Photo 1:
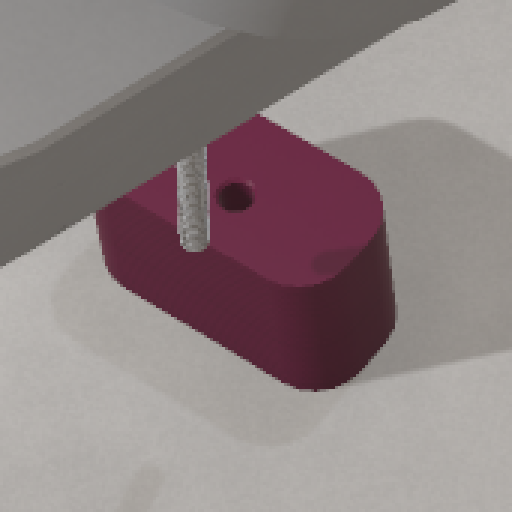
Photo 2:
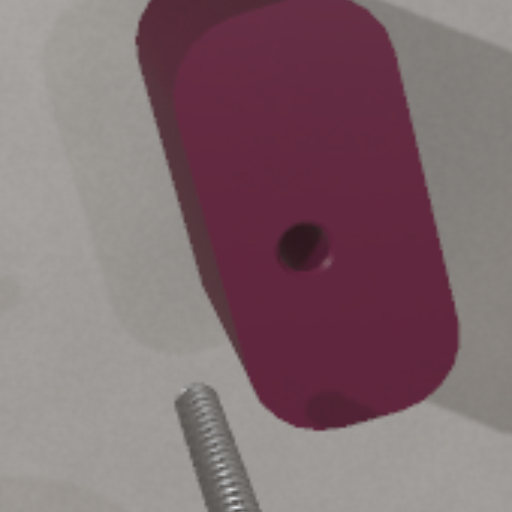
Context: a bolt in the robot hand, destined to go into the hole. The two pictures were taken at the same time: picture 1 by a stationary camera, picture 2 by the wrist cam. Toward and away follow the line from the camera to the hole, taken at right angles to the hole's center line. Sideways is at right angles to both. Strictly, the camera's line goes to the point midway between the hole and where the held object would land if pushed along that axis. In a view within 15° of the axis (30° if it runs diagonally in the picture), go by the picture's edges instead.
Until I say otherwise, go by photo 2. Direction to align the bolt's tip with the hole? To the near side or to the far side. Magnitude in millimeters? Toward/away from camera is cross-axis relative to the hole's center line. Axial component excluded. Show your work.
Photo 2: leading end at (196, 401), hole at (305, 249)
Photo 1: leading end at (194, 239), hole at (236, 194)
Let g be the gap along the axis, d the offset away from photo 2's camera, and s the offset to the right in photo 2
s ≈ -15.4 mm
In photo 2 it looks 5.3 mm out along the axis: 0.42 g + 0.9 d + 0.12 s = 5.3
In photo 1 it looks -4.8 mm out along the axis: 0.58 g - 0.45 d + 0.68 s = -4.8
Solving: g = 11.7 mm, d = 2.5 mm
So: 2.5 mm to the near side
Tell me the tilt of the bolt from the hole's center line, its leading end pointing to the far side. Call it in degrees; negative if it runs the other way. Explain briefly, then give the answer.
Leading end at (196, 401)
10 mm back along its center line: (219, 469)
If it were straight, that would be at (218, 456)
The difference has a component of 12.1 px to the far side
At about 11.12 px/mm, that's 12.1 / 11.12 = 1.1 mm
Its rear end leans asin(1.1 / 10) = 6° that way, so its leading end points to the near side
So: -6
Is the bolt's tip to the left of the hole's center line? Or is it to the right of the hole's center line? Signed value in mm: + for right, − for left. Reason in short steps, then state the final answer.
Leading end at (196, 401), hole at (305, 249)
Gap along the axis ≈ 11.8 mm
Pushed straight in, it lands at (174, 346)
Its miss has a component of 161.9 px left
Scale that way ≈ 10.55 px/mm
Offset = 161.9 / 10.55 = 15.3 mm
So: -15.3
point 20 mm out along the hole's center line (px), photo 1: (221, 107)
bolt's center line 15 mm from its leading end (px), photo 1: (191, 181)
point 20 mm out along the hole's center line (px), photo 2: (369, 334)
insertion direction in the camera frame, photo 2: [-0.01, -0.26, 0.97]
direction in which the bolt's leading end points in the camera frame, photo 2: [-0.02, -0.37, 0.93]
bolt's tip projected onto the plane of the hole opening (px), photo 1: (203, 290)
